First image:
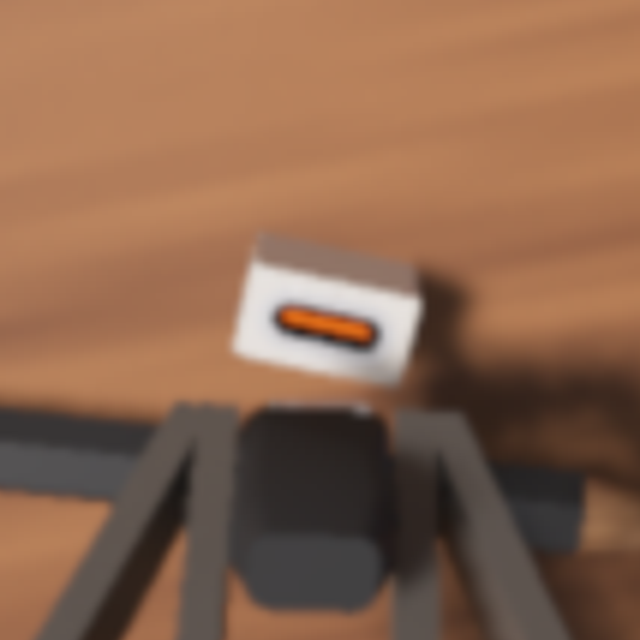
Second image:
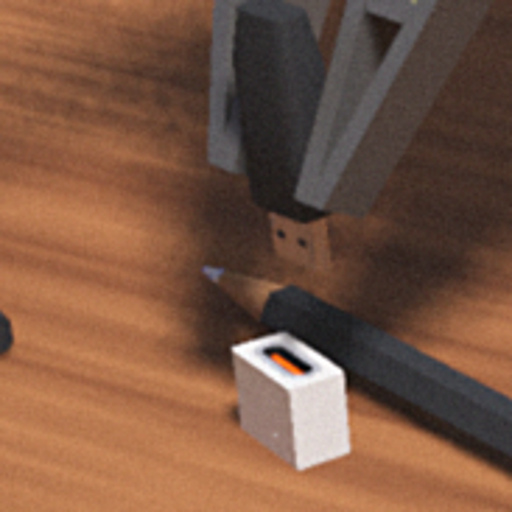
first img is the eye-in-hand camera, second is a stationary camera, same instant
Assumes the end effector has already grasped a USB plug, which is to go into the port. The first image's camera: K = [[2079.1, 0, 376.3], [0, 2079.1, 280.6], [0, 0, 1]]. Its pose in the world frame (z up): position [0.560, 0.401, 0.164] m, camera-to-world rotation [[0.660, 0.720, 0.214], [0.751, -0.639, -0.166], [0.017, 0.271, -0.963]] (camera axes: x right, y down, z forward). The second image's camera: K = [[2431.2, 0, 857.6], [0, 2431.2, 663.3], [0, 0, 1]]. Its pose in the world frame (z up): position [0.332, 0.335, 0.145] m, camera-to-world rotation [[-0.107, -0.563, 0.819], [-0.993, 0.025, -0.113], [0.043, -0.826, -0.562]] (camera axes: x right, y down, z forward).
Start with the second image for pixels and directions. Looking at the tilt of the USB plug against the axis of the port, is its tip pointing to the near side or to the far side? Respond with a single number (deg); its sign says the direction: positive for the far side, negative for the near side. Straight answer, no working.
+1.2
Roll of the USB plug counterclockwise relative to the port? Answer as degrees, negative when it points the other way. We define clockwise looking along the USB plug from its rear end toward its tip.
+10.0
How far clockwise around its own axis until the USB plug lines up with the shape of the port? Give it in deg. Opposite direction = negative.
+10.0
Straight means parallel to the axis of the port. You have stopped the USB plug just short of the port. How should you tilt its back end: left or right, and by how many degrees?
Right, 1.7°
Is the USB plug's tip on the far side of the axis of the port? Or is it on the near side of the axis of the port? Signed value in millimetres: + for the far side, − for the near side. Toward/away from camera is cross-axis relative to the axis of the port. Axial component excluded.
+1.7
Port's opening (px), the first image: [326, 326]
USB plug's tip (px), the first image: [316, 418]
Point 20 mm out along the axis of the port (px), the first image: [324, 412]
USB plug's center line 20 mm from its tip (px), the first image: [314, 514]
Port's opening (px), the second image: [287, 360]
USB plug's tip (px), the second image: [303, 261]
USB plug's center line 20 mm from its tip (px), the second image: [282, 97]
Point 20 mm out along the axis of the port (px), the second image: [271, 202]
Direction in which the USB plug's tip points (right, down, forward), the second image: [-0.02, 0.81, 0.58]
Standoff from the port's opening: 11.8 mm
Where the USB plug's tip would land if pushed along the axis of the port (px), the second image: [311, 352]
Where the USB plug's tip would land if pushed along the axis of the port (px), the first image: [317, 367]
